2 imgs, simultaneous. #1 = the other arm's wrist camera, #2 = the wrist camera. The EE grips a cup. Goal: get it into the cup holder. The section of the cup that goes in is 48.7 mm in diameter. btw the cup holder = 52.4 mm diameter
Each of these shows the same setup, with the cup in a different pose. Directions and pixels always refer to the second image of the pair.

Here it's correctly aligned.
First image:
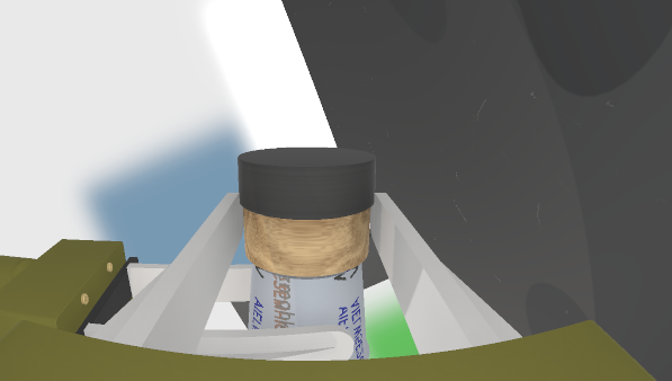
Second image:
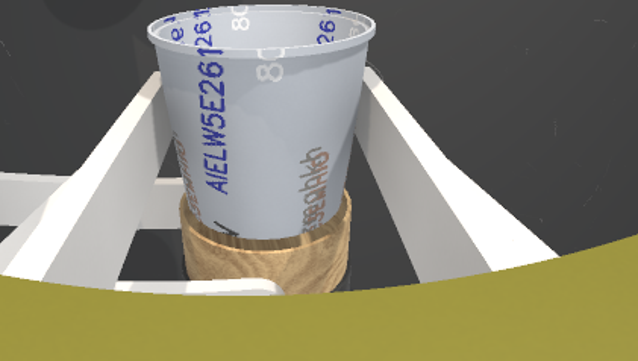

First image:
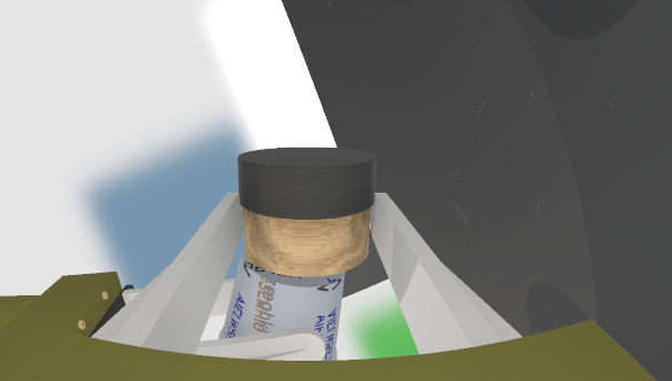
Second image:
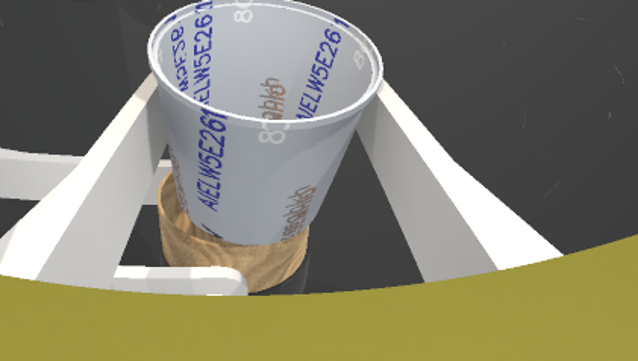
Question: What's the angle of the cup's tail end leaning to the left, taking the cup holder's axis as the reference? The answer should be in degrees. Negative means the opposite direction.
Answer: -4
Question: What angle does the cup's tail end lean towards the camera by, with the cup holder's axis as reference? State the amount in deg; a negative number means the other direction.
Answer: 9
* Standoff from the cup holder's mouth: 7.2 mm

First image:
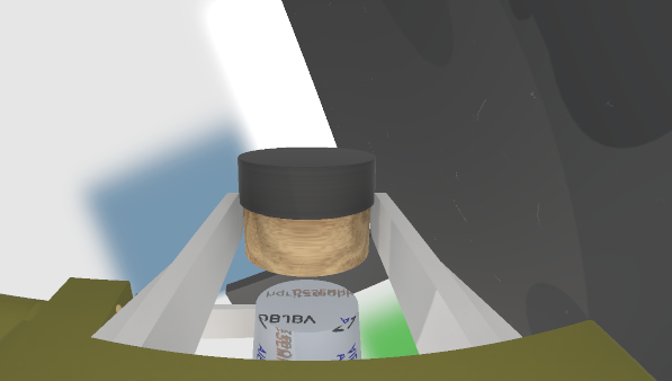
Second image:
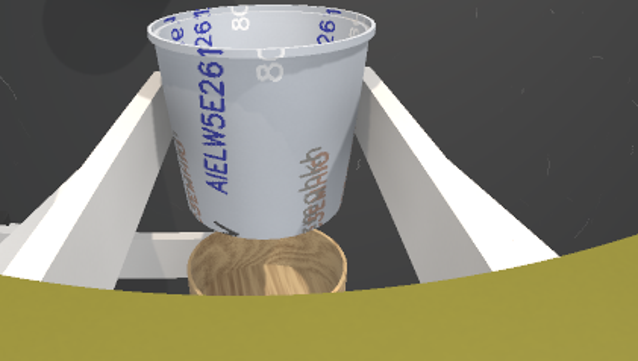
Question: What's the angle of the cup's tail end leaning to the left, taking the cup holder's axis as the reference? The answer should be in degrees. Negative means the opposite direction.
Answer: 0
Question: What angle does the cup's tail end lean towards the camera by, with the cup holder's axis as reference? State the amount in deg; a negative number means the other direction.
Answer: 0
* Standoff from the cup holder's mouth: 28.5 mm

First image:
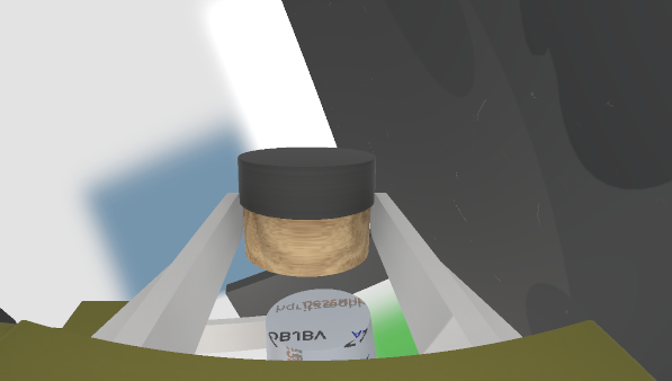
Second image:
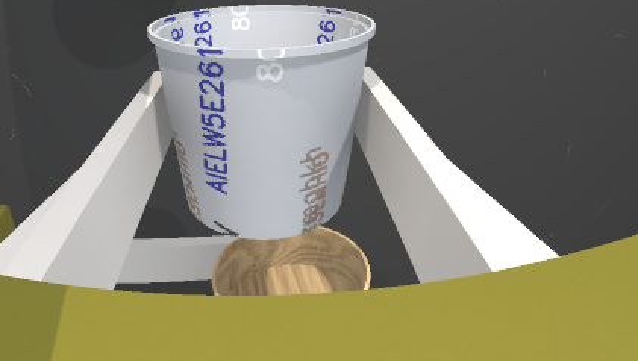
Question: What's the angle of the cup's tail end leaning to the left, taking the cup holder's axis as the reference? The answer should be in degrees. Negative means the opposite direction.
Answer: -2
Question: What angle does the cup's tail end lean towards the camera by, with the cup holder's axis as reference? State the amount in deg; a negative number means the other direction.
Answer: -5
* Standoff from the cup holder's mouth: 32.1 mm
